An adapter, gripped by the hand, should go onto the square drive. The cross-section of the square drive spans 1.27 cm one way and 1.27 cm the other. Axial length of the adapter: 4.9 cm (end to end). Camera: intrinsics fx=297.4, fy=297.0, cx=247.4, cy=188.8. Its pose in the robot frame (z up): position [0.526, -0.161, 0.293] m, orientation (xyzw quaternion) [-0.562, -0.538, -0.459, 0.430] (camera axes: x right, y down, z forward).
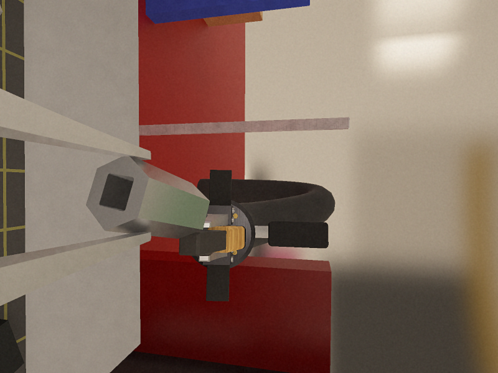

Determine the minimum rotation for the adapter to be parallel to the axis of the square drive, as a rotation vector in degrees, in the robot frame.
[-3, 0, 6]
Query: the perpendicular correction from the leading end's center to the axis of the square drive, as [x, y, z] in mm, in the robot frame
[17.5, -2.7, -0.1]
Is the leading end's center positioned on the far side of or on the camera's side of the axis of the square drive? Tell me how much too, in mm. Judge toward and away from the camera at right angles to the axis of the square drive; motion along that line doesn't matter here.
1.4 mm to the camera's side
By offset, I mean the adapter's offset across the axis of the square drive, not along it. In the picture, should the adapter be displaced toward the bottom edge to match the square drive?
Yes
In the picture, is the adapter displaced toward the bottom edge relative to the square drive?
No
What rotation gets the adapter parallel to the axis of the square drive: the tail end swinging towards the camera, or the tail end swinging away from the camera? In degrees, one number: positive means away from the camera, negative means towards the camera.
-2
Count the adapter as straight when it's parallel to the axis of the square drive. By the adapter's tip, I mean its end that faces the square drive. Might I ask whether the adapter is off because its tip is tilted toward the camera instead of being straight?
Yes
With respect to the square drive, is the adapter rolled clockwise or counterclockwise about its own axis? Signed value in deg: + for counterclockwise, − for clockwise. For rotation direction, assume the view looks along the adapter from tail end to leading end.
-10
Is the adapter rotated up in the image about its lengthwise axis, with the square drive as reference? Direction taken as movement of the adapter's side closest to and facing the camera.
no
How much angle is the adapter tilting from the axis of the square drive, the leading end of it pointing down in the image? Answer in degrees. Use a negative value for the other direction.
6
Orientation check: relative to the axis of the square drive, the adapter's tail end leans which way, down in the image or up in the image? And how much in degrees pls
6 degrees up
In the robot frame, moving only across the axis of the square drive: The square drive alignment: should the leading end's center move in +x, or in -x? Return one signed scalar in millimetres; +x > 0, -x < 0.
17.5
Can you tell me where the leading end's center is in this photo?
(185, 210)
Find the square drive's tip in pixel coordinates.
(188, 243)
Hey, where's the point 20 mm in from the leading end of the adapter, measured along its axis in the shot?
(162, 204)
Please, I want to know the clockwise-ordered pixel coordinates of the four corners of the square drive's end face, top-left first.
(179, 233), (197, 234), (196, 254), (179, 253)
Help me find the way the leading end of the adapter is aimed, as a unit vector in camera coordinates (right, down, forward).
[0.34, 0.21, 0.92]
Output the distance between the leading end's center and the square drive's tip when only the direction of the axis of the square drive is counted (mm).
5.1
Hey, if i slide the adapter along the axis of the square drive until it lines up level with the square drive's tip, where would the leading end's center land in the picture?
(190, 211)
